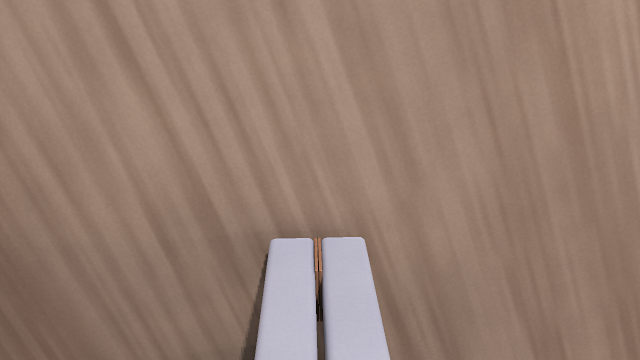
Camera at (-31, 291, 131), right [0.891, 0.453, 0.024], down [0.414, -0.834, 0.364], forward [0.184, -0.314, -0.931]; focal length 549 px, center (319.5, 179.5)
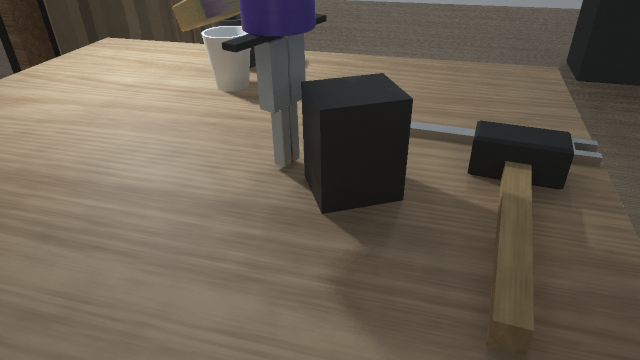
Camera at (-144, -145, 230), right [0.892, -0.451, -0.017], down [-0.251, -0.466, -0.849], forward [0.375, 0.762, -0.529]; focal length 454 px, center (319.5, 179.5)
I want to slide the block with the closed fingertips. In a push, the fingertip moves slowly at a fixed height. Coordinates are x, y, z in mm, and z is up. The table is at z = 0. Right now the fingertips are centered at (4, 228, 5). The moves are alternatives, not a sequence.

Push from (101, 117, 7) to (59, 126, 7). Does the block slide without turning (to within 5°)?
No.

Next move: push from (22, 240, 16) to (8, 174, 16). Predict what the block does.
It slides, and turns counterclockwise by about 30° (seen from above).

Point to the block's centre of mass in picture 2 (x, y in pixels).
(353, 141)

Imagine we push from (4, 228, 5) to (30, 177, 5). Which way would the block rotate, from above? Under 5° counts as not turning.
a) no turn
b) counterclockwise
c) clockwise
b

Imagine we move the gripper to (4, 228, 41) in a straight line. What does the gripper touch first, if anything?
Nothing

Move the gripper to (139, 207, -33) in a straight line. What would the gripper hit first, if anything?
The table

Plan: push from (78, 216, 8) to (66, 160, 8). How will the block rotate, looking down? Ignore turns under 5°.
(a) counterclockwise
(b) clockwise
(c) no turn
b

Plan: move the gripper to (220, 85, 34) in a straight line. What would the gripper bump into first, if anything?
The block

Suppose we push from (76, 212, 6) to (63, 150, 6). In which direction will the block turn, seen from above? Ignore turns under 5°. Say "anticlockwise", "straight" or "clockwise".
clockwise

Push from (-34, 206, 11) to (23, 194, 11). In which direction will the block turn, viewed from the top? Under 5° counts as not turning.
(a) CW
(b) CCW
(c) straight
a

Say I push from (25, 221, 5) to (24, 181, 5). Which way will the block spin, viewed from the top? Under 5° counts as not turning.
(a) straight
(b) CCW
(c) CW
b

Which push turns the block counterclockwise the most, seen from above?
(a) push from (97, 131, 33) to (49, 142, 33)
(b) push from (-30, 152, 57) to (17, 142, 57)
(b)
